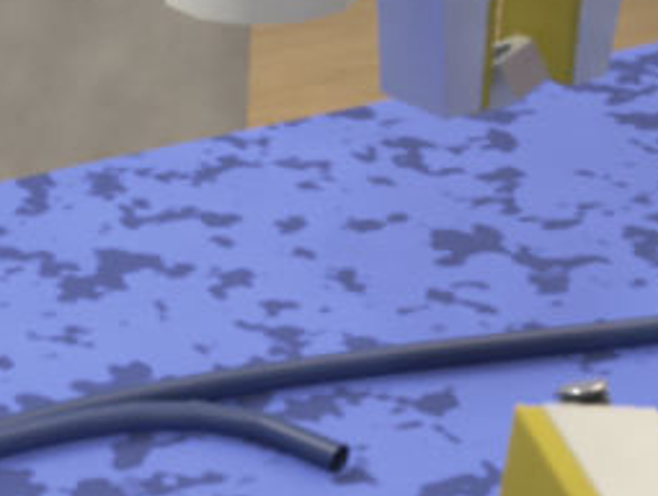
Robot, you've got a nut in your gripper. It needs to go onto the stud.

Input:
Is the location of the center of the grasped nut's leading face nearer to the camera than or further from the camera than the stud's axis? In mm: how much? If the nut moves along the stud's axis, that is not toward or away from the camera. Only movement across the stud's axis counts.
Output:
Nearer, 2.7 mm
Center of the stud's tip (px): (582, 384)
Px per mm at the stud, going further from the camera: 1.3
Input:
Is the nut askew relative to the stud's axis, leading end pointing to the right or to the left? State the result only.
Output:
Right
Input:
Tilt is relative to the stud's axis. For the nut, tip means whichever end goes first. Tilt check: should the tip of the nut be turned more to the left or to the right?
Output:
left
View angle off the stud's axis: 78.4°
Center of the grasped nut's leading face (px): (504, 97)
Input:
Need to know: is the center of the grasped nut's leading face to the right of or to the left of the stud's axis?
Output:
Left
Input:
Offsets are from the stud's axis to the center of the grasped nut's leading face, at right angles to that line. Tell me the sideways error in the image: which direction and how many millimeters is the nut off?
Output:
Left, 3.6 mm
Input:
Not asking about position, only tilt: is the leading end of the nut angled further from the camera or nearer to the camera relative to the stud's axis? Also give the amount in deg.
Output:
Further, 10.9°
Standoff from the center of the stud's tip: 46.5 mm
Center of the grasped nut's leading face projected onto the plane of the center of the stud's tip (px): (558, 392)
